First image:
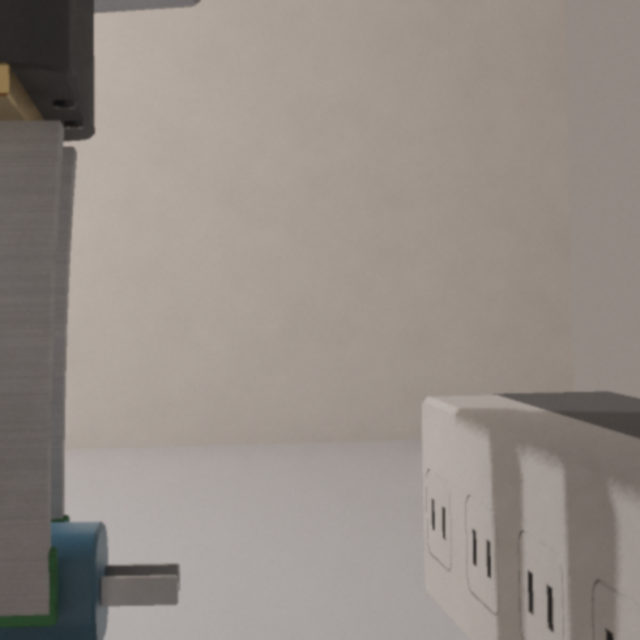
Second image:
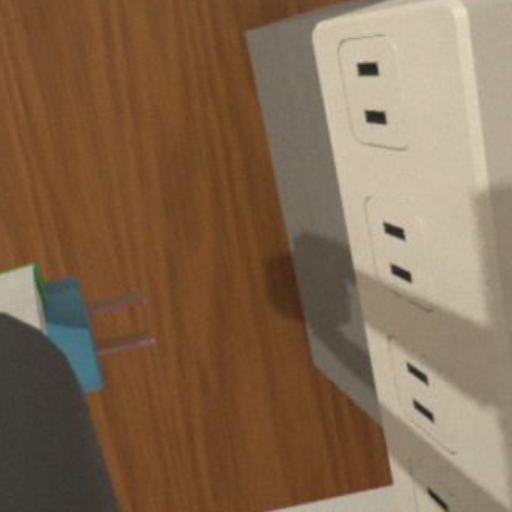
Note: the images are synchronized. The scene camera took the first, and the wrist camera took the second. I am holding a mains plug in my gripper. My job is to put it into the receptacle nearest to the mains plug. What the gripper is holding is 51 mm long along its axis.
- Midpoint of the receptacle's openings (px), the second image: (397, 252)
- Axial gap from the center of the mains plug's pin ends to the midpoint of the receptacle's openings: 0.0701 m
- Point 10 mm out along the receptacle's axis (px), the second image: (361, 262)
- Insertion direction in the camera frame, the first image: [1.00, -0.01, 0.06]
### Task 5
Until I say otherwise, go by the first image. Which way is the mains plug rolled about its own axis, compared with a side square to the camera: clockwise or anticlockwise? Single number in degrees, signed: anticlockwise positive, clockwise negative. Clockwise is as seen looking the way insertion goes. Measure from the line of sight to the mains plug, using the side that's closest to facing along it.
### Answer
-13
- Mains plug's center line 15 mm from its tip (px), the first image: (113, 584)
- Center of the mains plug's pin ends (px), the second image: (147, 316)
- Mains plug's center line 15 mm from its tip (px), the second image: (97, 328)
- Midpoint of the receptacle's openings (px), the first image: (481, 553)
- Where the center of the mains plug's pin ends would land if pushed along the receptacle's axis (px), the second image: (386, 248)
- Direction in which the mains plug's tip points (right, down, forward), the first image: [1.00, -0.02, 0.01]
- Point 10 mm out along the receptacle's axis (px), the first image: (438, 554)
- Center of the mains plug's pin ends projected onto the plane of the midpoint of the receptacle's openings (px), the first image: (482, 574)
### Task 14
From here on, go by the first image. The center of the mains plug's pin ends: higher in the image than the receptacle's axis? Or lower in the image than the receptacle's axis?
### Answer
Lower
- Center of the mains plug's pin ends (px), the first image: (179, 583)
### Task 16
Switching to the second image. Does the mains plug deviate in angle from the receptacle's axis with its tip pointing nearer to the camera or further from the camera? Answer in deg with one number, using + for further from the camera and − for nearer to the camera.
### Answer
1
